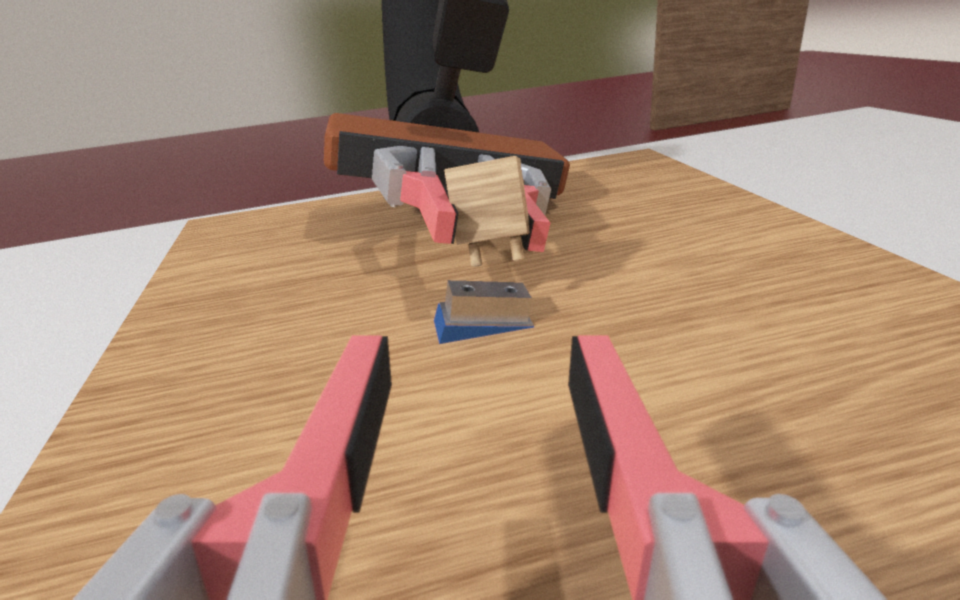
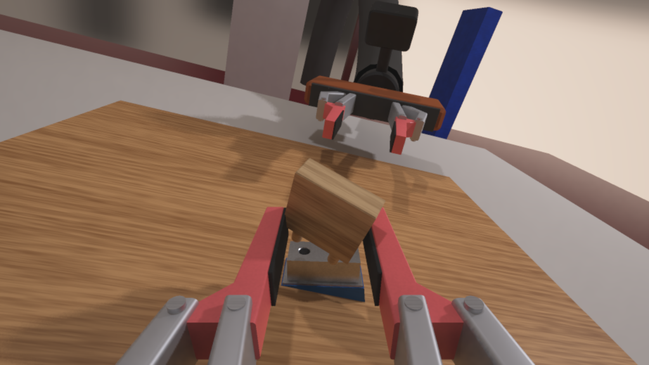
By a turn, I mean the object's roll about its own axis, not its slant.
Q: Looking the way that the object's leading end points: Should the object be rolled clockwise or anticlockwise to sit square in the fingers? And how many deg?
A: Anticlockwise, 28 degrees
